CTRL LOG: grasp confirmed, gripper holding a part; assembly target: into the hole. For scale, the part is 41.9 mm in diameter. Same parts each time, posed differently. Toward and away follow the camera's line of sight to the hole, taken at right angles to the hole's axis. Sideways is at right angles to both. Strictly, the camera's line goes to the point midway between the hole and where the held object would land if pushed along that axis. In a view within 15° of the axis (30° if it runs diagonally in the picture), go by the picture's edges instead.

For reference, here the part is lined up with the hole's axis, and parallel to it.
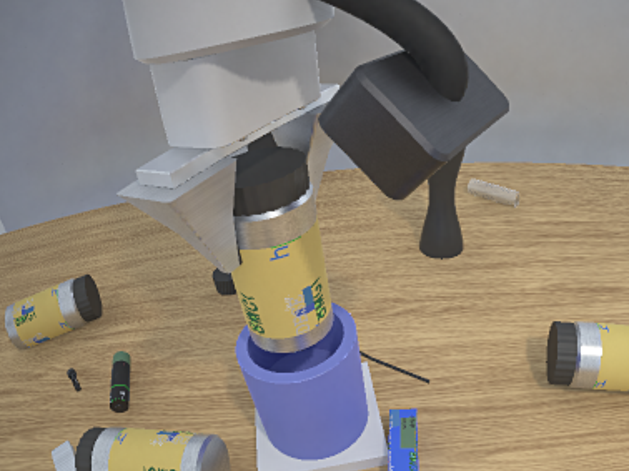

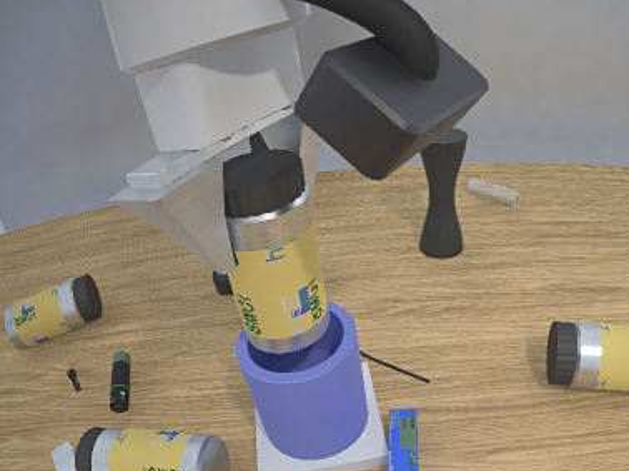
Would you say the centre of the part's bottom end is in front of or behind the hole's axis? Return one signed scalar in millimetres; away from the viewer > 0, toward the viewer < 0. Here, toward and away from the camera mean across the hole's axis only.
+1.8

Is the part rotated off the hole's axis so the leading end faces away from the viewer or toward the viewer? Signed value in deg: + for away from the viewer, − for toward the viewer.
0.0

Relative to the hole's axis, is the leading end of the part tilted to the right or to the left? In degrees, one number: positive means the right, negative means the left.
0.0

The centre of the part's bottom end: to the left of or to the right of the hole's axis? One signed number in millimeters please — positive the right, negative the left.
-1.7

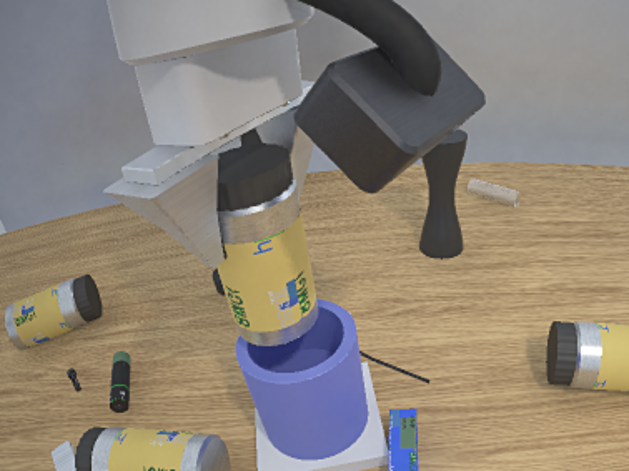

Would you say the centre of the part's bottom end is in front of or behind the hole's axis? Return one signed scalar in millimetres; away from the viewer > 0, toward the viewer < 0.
+6.6

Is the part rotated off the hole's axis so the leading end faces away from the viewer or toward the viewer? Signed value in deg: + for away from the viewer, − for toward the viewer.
+0.1

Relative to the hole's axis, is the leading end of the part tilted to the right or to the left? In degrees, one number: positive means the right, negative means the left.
-0.2

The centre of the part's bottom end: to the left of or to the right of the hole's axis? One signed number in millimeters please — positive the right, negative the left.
-6.0

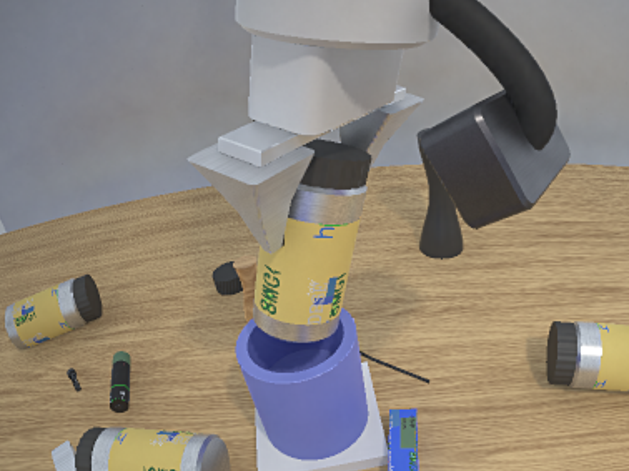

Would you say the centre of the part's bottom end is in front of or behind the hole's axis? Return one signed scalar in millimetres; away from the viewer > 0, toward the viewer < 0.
-1.2

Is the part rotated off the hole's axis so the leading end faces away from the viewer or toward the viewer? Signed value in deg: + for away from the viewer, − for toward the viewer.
-6.4

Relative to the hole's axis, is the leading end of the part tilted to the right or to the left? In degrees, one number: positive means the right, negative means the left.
-18.6

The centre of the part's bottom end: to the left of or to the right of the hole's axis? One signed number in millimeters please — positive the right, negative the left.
+2.0

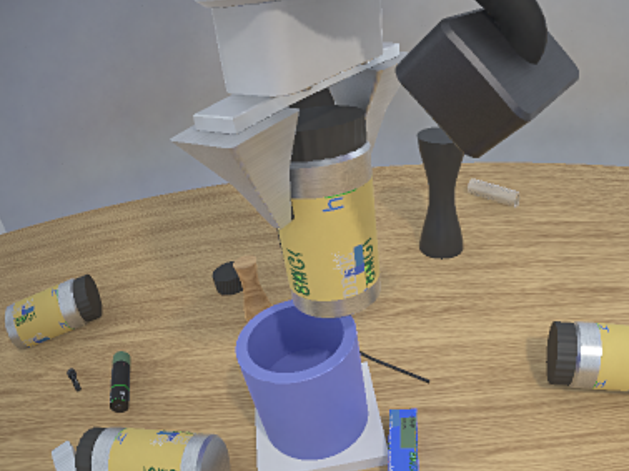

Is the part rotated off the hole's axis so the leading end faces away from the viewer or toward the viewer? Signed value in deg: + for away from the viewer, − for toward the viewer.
-3.6

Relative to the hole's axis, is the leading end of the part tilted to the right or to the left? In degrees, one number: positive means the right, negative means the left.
-0.6

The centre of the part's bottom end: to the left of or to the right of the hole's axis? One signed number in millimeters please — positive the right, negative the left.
+24.1

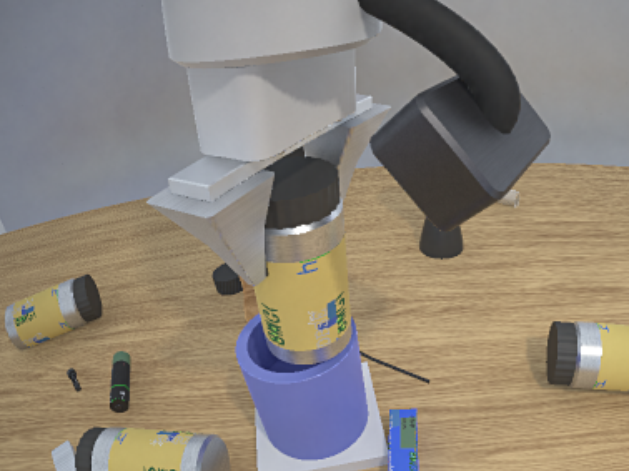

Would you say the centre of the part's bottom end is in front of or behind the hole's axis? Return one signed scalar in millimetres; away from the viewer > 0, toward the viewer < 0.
-6.4

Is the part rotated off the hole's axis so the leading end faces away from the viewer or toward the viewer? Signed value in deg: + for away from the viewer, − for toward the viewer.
+1.7

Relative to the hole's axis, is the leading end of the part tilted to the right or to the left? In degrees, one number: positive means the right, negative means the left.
-2.6

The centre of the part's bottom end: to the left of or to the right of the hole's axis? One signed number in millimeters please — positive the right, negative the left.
+7.0

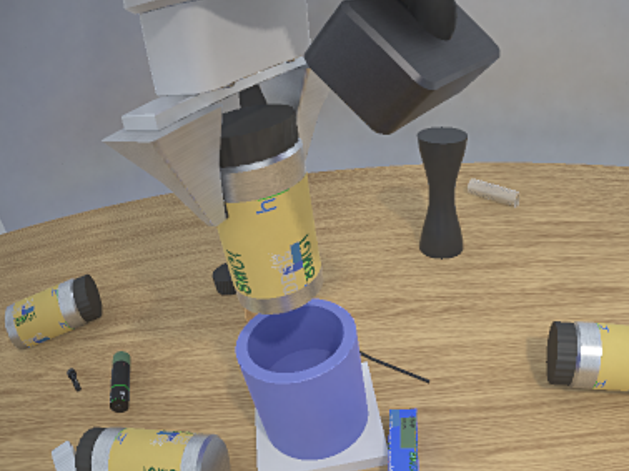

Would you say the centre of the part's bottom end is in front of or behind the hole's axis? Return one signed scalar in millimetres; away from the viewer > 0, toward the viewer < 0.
+6.8

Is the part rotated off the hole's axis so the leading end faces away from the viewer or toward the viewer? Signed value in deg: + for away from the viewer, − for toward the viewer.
0.0

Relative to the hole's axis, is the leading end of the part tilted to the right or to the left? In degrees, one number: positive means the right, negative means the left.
0.0

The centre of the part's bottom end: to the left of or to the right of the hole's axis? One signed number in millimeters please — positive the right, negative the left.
-1.1

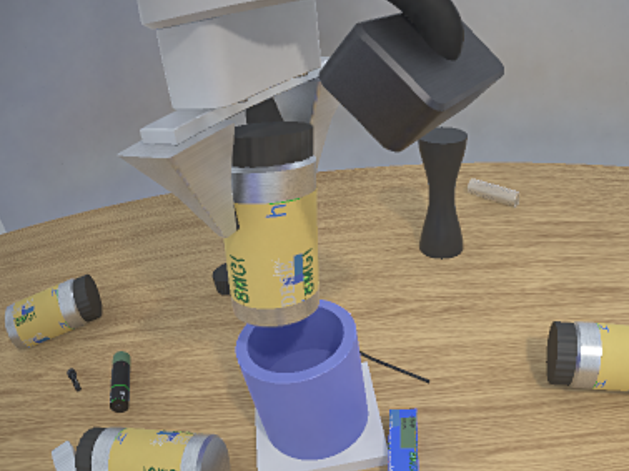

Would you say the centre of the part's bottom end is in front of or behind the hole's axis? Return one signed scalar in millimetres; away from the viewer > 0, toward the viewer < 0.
+2.5

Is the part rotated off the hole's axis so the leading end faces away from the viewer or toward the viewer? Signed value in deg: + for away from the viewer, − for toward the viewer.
-8.0

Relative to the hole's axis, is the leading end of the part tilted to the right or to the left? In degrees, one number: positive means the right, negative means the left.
-8.0

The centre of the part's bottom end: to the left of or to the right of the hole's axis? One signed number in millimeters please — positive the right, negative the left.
-5.1
